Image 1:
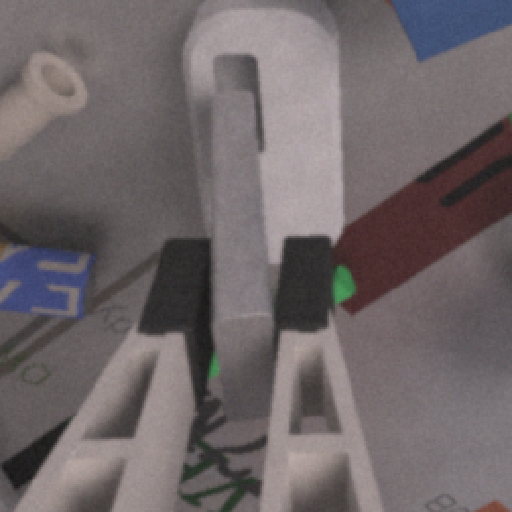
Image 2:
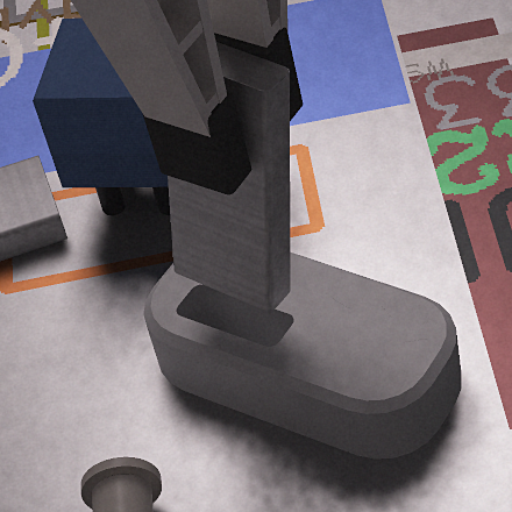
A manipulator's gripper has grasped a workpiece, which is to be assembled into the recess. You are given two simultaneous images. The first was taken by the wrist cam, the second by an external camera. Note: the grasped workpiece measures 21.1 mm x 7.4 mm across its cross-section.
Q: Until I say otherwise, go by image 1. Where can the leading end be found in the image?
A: (236, 139)
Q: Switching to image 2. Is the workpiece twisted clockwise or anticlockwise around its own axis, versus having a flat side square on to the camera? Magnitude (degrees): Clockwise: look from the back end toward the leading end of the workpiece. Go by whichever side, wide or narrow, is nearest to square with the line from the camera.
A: 34.1° clockwise
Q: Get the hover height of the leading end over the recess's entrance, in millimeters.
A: 9.8
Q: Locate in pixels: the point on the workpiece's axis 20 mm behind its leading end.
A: (229, 196)
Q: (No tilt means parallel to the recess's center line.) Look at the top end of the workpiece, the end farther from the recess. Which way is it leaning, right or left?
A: Right
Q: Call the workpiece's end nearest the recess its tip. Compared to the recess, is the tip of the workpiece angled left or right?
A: Left.
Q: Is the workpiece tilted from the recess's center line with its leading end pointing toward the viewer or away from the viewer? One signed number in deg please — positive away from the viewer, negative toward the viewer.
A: -1.4
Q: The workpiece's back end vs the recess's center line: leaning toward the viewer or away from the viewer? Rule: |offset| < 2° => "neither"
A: neither
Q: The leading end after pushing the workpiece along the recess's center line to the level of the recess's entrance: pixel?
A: (241, 315)
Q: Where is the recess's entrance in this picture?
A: (234, 315)
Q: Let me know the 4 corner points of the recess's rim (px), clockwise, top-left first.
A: (197, 282), (297, 316), (273, 349), (172, 313)
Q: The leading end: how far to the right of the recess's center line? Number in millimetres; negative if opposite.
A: 1.1
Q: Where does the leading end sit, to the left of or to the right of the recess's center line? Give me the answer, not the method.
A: right
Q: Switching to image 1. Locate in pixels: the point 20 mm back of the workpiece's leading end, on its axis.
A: (240, 215)
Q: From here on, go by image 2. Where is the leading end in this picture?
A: (232, 280)
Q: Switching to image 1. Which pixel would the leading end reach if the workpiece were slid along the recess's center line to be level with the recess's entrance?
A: (241, 111)
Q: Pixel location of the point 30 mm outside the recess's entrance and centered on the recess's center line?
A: (221, 202)
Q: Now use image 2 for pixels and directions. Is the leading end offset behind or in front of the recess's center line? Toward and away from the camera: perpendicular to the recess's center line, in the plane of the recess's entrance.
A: in front
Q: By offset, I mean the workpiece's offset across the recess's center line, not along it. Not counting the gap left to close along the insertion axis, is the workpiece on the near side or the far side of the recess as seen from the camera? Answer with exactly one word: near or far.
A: near
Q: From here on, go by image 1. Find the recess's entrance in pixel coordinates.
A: (239, 106)
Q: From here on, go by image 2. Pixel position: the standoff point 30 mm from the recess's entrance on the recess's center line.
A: (204, 199)
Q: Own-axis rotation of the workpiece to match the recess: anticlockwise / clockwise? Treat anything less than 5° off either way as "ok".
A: ok
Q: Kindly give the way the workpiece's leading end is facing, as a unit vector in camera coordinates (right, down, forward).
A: [-0.08, 0.74, 0.66]
